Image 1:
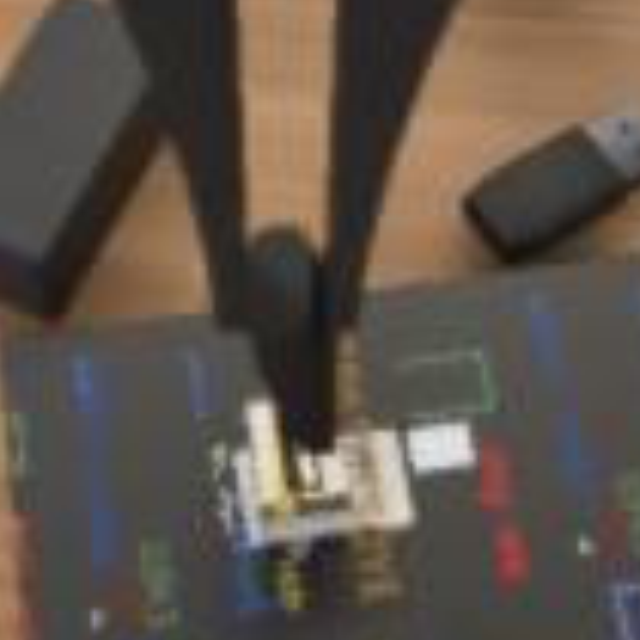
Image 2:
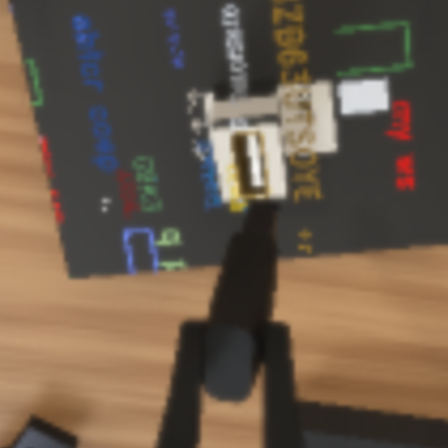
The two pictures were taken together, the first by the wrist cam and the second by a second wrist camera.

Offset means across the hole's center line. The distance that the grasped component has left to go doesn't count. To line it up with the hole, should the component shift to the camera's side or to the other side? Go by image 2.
the camera's side
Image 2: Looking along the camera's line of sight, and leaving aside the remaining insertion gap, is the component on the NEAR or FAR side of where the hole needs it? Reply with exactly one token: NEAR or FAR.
FAR
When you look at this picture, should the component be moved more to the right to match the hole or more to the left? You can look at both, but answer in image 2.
left
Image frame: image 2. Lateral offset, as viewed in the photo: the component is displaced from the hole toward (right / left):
Right
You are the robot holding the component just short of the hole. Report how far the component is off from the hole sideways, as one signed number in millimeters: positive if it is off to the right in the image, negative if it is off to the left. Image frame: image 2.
+2.4 mm
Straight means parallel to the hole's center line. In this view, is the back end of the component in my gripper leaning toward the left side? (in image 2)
Yes
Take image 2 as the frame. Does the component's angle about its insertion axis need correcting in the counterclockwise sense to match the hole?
Yes.
